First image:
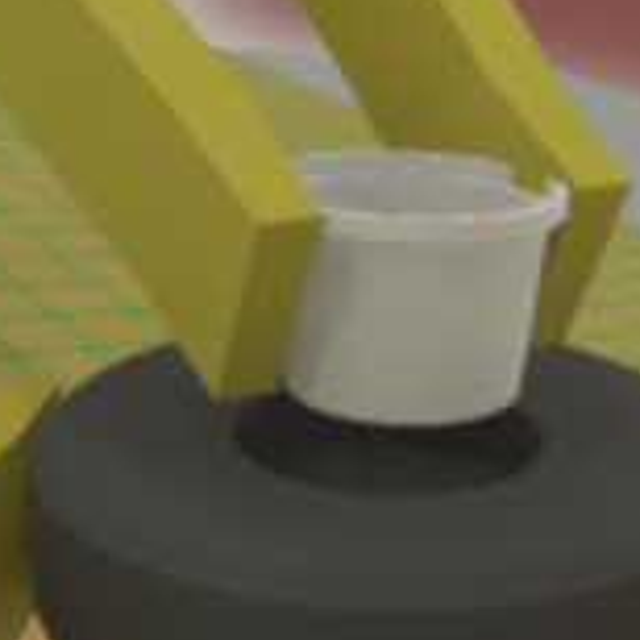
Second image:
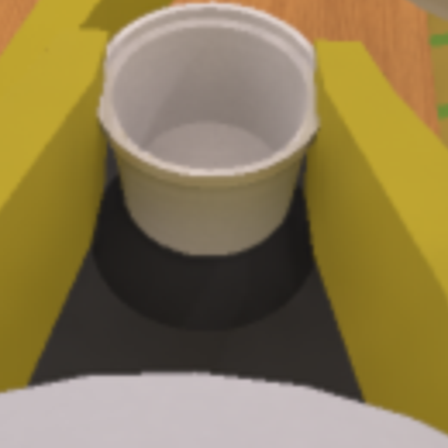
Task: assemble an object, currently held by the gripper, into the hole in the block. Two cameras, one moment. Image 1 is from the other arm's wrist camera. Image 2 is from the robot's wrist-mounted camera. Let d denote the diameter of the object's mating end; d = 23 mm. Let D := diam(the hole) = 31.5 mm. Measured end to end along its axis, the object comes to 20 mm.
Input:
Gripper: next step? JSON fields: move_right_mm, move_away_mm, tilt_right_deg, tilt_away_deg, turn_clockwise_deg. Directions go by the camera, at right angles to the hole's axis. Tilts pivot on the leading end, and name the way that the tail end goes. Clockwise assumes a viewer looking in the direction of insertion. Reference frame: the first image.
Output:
{"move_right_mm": -1.2, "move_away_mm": 2.4, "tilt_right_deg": 0, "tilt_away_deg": 0, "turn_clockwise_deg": 0}
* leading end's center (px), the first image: (401, 380)
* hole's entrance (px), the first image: (388, 430)
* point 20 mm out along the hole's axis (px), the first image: (394, 239)
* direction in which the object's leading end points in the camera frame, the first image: [-0.04, 0.97, 0.25]
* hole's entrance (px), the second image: (204, 230)
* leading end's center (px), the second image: (207, 185)
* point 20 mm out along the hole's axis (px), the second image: (208, 132)
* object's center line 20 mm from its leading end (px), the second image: (210, 82)
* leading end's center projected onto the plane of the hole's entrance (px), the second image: (206, 214)
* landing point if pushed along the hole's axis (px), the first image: (399, 440)
